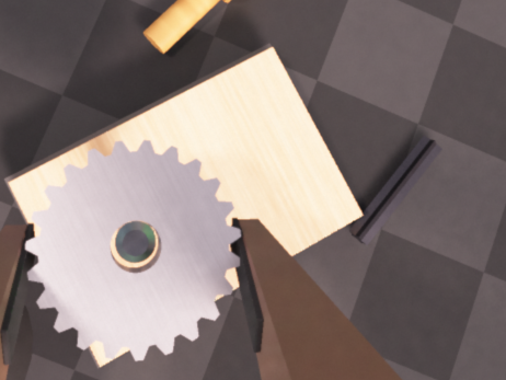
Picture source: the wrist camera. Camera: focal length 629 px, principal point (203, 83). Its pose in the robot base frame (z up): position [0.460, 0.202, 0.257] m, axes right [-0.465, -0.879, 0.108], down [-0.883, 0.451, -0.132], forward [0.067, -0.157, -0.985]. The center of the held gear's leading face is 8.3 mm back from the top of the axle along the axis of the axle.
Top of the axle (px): (135, 242)
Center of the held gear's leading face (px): (134, 243)
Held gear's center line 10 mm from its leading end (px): (135, 245)
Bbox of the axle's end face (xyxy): [122, 229, 148, 256]
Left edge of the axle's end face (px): (122, 243)
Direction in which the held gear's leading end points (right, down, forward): [-0.14, 0.18, 0.97]
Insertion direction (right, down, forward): [-0.11, 0.13, 0.99]
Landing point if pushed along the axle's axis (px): (134, 239)
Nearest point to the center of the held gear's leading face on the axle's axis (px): (135, 247)

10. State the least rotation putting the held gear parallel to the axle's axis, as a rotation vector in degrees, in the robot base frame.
[-3, -2, 0]

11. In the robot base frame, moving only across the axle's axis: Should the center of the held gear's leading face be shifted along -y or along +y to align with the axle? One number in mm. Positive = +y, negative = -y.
0

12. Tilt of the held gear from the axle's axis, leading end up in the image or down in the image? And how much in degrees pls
Down, 3 deg

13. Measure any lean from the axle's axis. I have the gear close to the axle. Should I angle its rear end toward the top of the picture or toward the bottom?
Bottom

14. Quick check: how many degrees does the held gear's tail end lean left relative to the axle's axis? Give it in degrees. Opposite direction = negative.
-2

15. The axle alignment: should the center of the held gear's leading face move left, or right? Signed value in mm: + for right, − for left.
0

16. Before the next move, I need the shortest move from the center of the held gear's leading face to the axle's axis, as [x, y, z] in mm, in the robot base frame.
[-1.0, 0.1, 0.0]

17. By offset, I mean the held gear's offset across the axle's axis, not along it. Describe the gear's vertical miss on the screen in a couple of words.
Too far up

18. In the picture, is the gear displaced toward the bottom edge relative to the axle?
No
